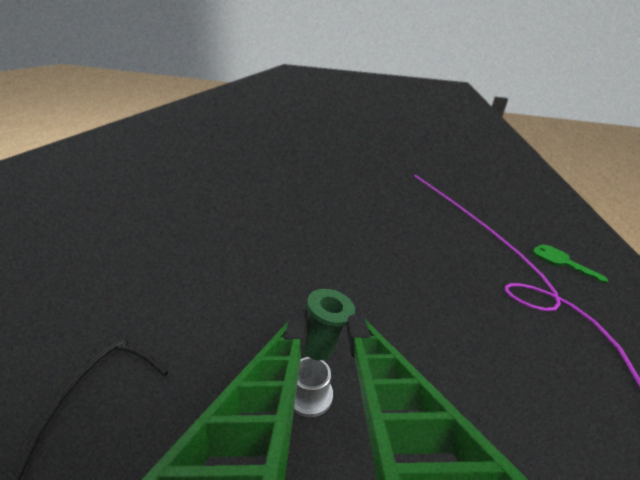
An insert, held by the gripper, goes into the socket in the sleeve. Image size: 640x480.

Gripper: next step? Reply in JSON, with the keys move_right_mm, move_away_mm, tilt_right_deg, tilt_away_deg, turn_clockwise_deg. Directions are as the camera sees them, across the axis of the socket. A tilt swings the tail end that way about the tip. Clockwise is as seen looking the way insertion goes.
{"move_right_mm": -1.4, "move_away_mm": -3.1, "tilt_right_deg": -10, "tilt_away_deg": -2, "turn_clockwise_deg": 0}
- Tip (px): (317, 347)
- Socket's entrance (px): (311, 372)
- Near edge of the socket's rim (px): (310, 386)
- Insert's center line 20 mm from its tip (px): (329, 311)
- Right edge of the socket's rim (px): (328, 373)
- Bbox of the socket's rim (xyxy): [294, 358, 328, 386]
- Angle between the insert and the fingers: 68°
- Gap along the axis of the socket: 12 mm
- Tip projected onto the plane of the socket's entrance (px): (315, 366)
